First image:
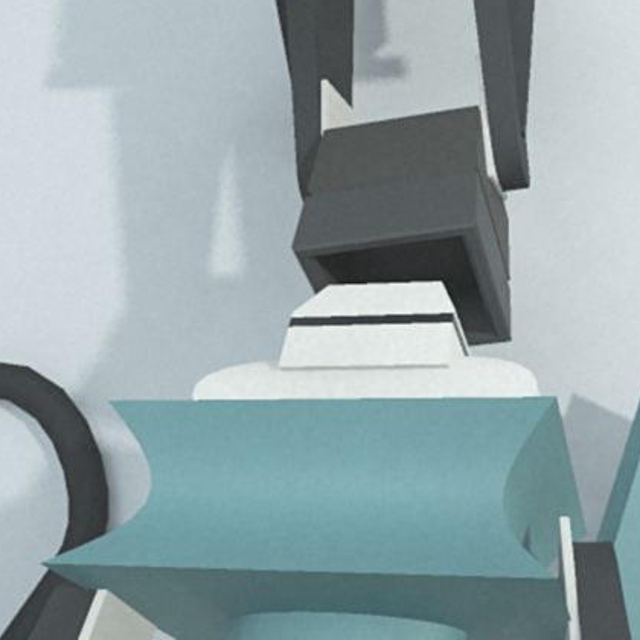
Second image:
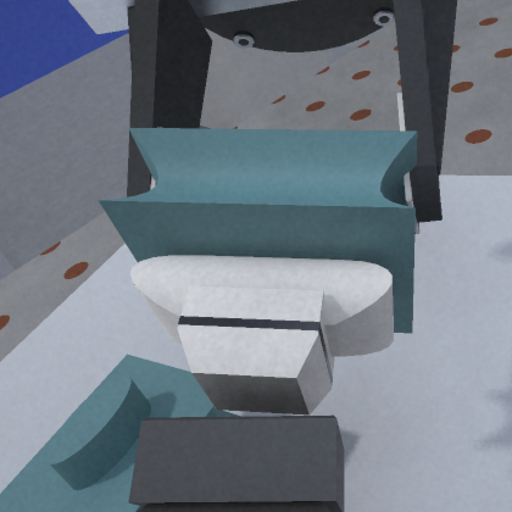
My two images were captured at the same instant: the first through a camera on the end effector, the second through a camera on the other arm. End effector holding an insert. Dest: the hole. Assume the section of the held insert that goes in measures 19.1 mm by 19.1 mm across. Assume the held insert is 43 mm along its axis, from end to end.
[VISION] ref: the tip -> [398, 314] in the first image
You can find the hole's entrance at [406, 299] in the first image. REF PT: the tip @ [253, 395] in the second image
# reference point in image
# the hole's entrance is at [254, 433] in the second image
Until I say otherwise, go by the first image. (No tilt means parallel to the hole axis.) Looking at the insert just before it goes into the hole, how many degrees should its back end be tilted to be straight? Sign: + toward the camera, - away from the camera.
+8°
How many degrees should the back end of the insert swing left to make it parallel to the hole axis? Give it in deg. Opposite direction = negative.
-2
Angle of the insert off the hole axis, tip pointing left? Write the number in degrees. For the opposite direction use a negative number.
-2
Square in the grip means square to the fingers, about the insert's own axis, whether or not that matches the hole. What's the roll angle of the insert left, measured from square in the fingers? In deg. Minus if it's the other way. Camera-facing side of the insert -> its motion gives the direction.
7
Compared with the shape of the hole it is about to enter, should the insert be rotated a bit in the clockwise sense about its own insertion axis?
No
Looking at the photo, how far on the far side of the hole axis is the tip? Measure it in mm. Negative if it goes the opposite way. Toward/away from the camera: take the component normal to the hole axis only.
-2.7
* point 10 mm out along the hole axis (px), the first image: [399, 364]
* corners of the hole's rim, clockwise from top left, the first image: [313, 259], [462, 239], [492, 335], [358, 351]
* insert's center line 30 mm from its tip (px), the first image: [355, 586]
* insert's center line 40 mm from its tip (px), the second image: [293, 176]
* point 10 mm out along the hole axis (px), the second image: [259, 362]
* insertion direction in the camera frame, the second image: [0.01, 0.87, -0.50]
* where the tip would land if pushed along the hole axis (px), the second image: [251, 430]
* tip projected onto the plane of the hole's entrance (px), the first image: [401, 285]
